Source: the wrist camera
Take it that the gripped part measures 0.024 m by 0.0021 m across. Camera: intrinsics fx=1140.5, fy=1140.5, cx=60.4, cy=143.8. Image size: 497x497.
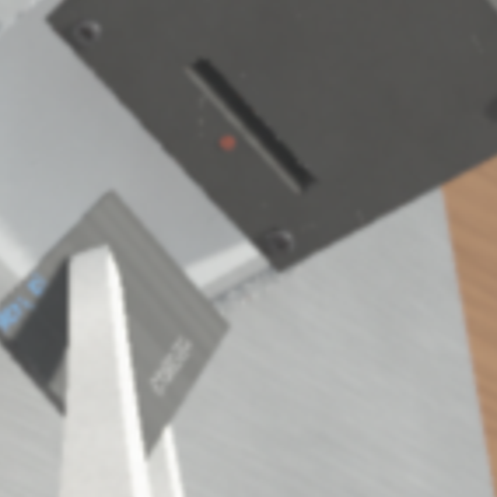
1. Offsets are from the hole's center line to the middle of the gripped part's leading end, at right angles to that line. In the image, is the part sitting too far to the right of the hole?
No

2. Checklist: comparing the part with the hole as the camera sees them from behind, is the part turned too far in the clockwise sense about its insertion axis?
No

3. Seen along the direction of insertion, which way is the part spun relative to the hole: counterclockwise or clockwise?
It's spun counterclockwise.

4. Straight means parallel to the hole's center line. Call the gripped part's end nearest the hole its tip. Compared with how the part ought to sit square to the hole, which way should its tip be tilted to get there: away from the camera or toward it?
Toward it

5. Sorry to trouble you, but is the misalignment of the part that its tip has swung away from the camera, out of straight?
Yes

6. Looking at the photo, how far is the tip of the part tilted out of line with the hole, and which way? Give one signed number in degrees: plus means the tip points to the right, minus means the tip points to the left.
6.7°

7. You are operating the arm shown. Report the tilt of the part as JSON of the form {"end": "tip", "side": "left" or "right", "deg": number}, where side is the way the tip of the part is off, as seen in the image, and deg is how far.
{"end": "tip", "side": "right", "deg": 6.7}

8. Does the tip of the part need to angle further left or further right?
Further left

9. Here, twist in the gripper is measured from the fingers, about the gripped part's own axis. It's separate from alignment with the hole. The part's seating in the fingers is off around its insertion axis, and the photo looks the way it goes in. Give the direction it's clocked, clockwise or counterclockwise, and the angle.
counterclockwise, 26.6°

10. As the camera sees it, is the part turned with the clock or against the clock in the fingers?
against

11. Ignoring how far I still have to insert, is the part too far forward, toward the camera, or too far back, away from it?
It's too far back.
